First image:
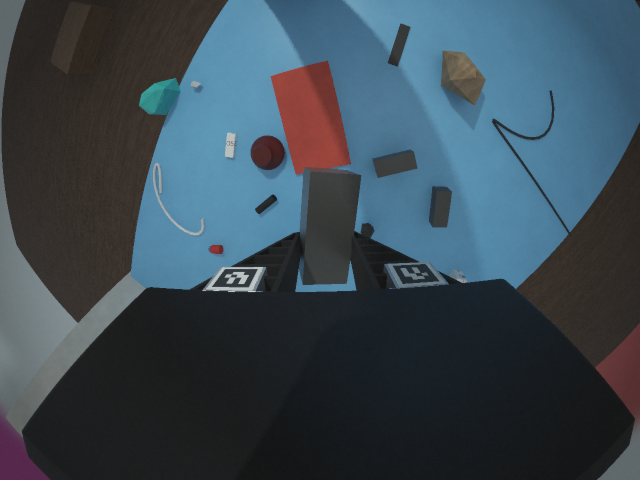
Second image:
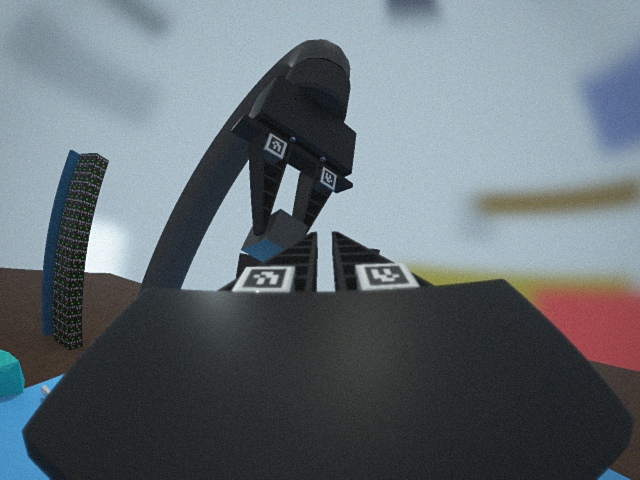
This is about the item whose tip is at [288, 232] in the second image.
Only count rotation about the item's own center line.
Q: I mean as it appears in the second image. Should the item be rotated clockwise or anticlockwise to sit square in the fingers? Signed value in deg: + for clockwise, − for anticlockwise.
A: -11

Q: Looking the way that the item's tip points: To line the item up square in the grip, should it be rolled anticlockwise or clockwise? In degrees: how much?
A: 11 degrees clockwise
